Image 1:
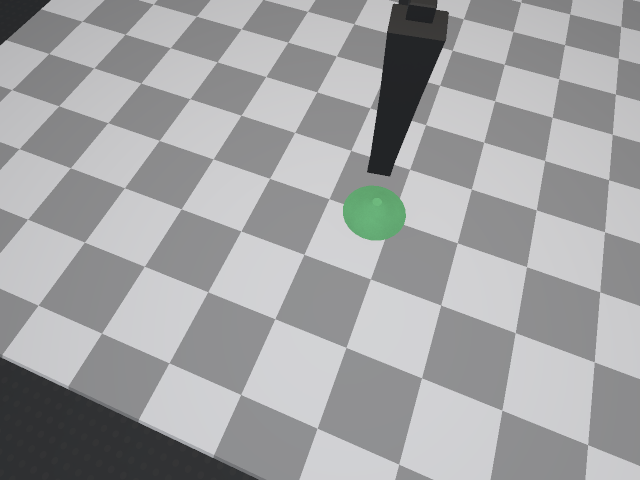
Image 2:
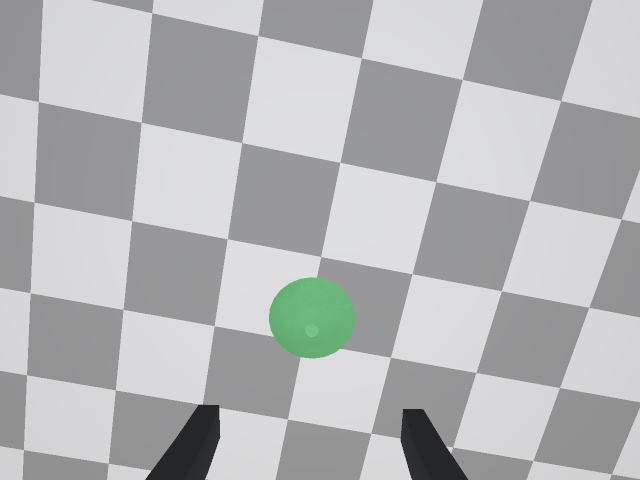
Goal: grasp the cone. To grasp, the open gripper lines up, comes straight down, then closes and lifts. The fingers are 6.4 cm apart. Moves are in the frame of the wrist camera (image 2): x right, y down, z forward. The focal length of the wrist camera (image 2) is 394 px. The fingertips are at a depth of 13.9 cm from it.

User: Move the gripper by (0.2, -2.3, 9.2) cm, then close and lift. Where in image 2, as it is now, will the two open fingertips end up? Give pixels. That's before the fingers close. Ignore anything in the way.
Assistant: (263, 309) and (372, 312)

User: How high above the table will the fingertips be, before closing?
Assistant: 1.0 cm

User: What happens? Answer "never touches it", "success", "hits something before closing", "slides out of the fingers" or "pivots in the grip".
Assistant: slides out of the fingers

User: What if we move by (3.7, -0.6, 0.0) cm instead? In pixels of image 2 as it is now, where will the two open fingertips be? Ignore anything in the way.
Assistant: (324, 405) and (505, 408)

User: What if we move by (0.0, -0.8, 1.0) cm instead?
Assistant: (226, 386) and (395, 390)
